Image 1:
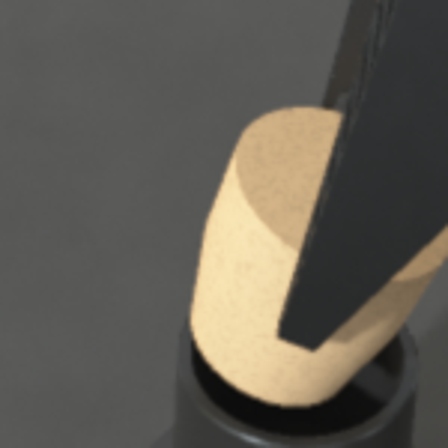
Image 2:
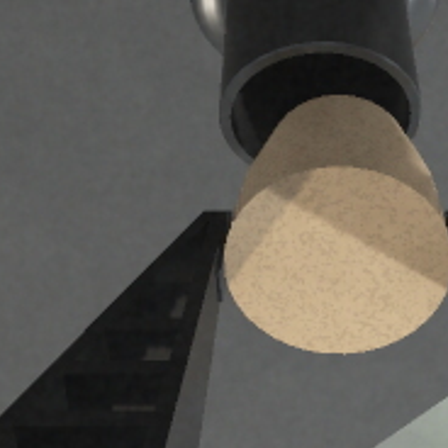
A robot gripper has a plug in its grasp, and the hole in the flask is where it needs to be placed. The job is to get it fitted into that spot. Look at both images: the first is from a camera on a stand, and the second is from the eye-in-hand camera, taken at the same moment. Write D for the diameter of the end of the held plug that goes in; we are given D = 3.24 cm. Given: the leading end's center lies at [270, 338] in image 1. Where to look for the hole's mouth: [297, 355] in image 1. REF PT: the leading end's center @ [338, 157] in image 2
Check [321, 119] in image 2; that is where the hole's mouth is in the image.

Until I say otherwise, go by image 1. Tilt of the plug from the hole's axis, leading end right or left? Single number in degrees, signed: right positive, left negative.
-18
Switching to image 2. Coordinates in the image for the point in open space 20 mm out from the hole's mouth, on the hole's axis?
[324, 206]
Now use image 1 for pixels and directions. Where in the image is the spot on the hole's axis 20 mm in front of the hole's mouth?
[304, 258]
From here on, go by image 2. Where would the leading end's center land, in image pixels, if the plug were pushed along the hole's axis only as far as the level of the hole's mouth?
[337, 134]
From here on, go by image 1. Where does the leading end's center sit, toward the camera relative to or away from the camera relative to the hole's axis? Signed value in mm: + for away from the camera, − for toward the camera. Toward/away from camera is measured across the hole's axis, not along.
-3
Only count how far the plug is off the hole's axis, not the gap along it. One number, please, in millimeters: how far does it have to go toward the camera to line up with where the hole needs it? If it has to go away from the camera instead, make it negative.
-3 mm
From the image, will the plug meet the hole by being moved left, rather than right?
No
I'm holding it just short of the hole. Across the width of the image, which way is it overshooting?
To the left.
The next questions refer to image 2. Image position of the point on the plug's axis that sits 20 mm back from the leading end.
[338, 221]
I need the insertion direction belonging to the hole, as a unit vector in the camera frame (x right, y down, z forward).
[-0.04, -0.68, 0.73]
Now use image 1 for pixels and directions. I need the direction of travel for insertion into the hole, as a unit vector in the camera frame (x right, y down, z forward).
[-0.03, 0.85, 0.53]
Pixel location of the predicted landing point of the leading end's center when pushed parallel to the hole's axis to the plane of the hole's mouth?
[269, 366]
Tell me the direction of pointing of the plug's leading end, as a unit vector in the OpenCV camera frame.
[-0.34, 0.80, 0.50]
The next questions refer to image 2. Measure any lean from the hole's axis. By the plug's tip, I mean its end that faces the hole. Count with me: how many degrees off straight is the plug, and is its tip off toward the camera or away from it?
18 degrees, away from the camera.
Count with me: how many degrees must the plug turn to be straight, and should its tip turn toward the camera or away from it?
18 degrees, toward the camera.
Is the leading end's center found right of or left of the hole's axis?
right
